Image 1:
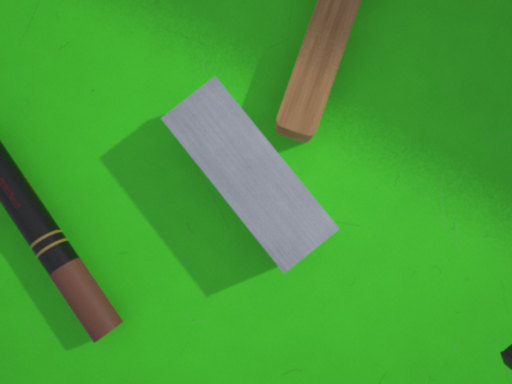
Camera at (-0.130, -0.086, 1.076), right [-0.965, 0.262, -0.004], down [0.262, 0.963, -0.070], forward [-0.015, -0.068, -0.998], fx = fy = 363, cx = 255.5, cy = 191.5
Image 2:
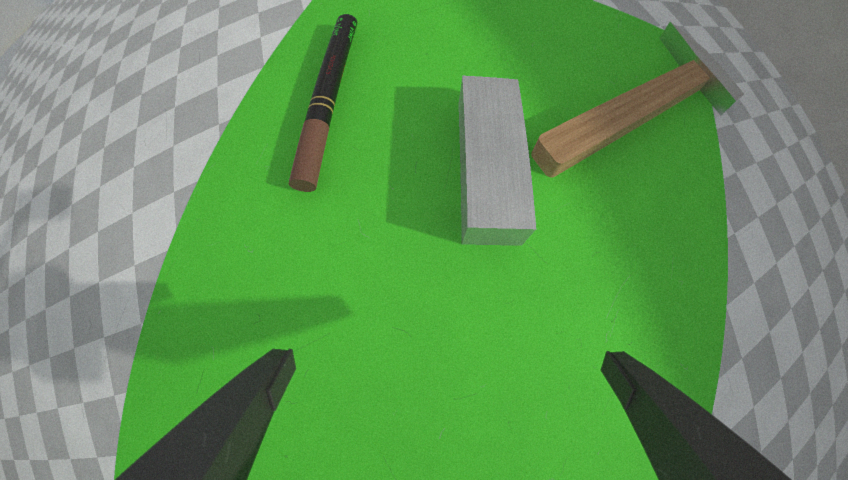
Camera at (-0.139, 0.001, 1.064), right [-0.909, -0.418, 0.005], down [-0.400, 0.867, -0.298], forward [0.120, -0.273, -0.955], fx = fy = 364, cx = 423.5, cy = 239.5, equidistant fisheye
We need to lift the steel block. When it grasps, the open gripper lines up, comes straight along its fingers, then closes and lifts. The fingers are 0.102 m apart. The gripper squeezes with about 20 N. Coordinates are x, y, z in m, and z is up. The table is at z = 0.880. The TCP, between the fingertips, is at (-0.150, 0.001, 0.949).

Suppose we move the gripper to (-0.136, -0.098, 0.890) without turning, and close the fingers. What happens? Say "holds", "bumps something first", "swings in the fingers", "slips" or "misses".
holds

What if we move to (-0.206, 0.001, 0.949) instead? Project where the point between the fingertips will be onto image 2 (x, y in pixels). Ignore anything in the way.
(602, 424)

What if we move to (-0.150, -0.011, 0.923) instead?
(461, 335)
